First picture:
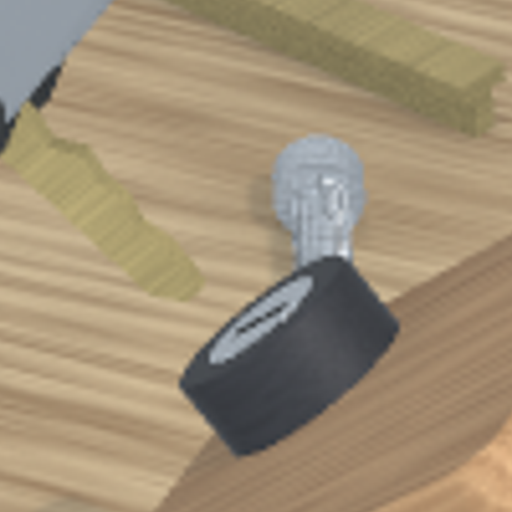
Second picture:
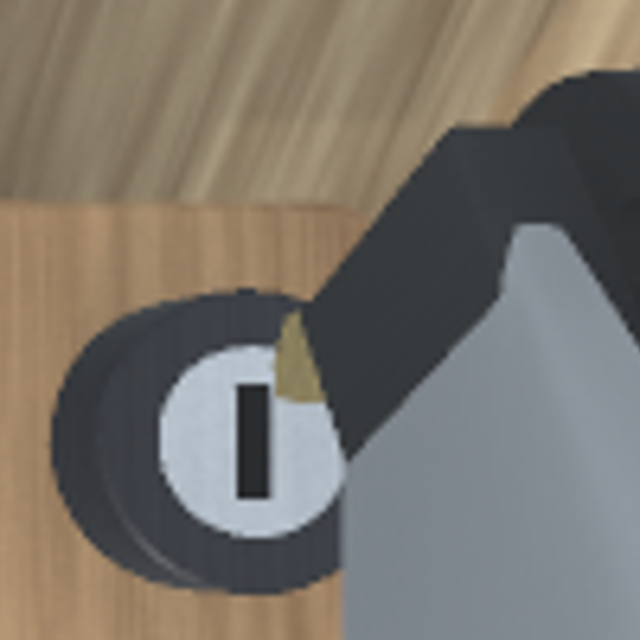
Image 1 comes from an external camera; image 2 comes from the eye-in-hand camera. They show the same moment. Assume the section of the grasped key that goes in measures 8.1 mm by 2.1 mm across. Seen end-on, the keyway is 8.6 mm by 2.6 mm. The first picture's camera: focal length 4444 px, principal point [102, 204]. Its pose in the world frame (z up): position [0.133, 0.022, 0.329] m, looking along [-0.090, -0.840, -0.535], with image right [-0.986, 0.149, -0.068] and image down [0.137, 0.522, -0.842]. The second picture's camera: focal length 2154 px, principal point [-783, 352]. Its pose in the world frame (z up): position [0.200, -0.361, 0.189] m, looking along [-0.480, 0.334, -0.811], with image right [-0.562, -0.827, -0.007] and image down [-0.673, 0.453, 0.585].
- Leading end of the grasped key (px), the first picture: [196, 291]
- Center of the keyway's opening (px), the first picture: [260, 320]
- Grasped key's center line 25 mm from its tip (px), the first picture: [27, 134]
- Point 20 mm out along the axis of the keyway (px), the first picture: [144, 176]
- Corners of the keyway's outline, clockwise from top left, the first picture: [238, 328], [292, 298], [282, 311], [228, 341]
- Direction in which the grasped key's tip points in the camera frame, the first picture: [0.72, 0.67, 0.17]
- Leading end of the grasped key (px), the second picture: [289, 380]
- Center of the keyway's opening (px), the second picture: [253, 441]
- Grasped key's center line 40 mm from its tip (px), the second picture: [584, 268]
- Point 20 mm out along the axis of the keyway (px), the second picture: [401, 435]
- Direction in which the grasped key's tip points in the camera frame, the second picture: [0.10, 0.16, 0.98]
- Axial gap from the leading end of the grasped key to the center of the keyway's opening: 6.3 mm
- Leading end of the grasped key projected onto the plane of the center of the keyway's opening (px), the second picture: [247, 384]
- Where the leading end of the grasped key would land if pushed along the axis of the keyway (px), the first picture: [232, 336]
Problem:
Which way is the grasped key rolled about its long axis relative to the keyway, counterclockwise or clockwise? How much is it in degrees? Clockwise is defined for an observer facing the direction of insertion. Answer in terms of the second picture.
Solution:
Counterclockwise, 1 degree
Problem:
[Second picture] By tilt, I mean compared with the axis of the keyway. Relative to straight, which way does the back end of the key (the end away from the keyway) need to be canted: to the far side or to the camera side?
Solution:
Far side
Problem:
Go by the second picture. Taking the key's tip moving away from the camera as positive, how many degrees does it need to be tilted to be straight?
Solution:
-5°
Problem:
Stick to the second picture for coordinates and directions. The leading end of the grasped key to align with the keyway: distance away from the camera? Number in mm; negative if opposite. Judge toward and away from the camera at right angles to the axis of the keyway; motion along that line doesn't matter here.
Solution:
0.0
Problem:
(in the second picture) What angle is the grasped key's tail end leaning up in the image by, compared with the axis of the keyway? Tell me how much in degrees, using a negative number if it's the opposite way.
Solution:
6
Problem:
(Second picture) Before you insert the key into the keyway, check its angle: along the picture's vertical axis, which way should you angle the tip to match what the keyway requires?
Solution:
Up
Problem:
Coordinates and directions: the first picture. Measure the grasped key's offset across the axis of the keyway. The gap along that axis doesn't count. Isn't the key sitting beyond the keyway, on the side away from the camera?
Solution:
Yes
